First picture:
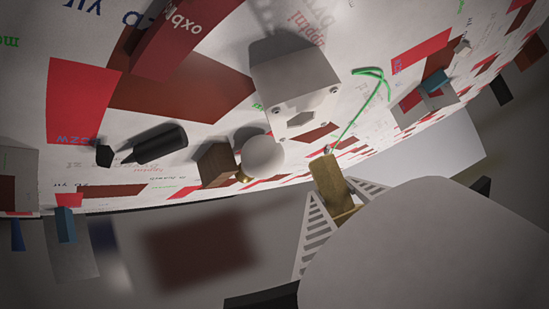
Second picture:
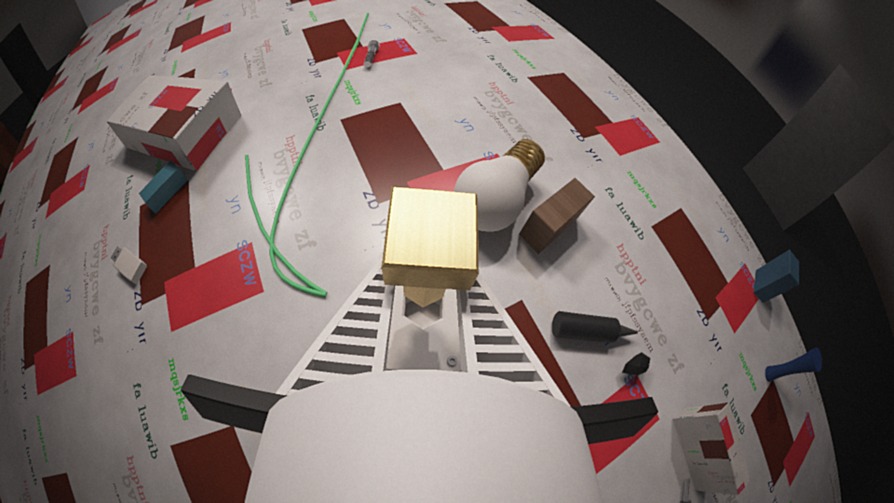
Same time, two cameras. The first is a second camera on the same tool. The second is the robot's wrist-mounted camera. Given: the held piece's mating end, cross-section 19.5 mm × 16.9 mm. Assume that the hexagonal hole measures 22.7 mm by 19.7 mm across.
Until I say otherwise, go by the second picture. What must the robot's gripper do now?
Move the held piece 1.3 mm to the right. Then guide it straight in.
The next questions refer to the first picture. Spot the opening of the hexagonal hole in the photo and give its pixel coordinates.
(300, 120)
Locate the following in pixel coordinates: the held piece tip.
(319, 158)
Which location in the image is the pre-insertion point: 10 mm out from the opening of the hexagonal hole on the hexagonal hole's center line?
(306, 133)
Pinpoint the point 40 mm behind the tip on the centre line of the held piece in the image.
(343, 217)
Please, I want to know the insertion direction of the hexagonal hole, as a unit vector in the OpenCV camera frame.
[-0.34, -0.90, 0.26]
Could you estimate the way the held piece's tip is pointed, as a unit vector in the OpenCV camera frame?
[-0.34, -0.90, 0.26]
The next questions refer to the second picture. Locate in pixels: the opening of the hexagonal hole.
(423, 305)
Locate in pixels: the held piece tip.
(423, 286)
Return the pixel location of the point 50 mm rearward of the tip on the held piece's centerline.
(432, 230)
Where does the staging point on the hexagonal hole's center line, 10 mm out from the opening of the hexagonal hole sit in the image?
(424, 300)
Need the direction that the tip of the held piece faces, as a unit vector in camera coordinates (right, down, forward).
[-0.11, 0.43, 0.90]
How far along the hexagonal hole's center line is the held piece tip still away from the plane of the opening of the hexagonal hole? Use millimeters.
29.1 mm
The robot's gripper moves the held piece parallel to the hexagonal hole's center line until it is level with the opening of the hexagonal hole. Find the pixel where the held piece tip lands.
(421, 305)
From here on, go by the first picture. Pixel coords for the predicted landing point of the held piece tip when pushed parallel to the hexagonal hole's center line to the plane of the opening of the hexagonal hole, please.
(302, 119)
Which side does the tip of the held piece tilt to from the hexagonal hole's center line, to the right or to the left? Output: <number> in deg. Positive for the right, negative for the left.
0
